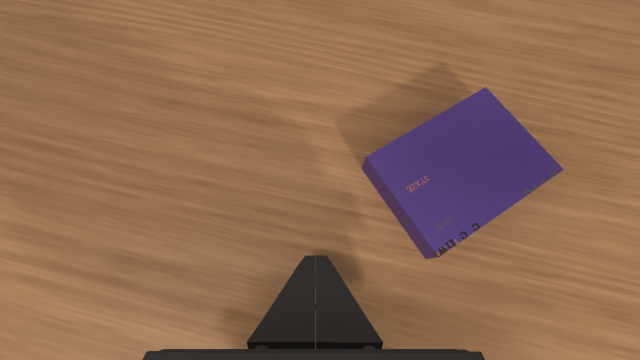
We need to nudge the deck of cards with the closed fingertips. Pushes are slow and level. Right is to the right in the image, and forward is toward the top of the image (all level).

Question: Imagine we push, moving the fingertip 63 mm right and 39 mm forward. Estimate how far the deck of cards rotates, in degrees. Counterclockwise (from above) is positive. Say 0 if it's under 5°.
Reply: 0
